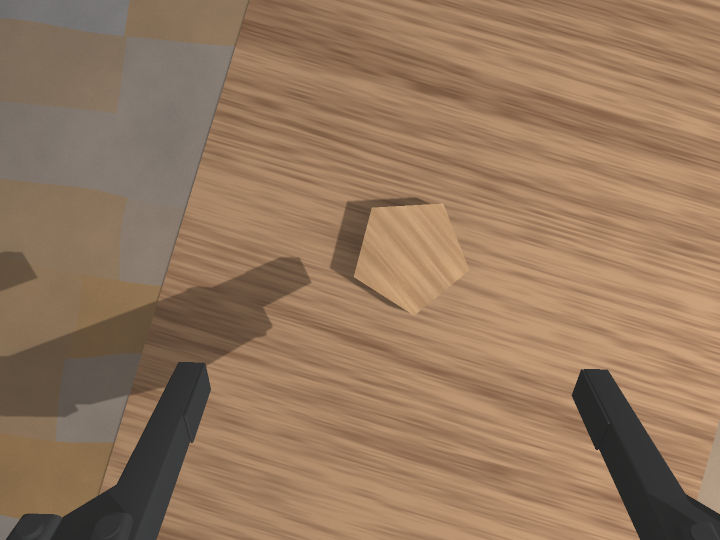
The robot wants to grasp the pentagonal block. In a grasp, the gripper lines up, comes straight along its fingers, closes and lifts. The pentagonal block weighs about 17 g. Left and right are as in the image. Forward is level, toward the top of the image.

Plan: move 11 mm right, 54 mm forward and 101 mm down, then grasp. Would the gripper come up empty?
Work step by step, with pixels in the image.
Open fingertips: [294, 223] and [508, 227]
Their height above the table: 8 mm
Way in: clear.
The fingers overlap it by 11 mm from their tips.
Width at the pads: 45 mm
Once gripped, the pads press on it about 20° from head-on.
Weight: about 17 g
Center of mass: [408, 255]
The pads can hold that.
Answer: No

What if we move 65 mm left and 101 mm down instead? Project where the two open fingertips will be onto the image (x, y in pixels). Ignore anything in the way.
[135, 335] and [350, 338]

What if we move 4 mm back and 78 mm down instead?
[261, 351] and [498, 355]
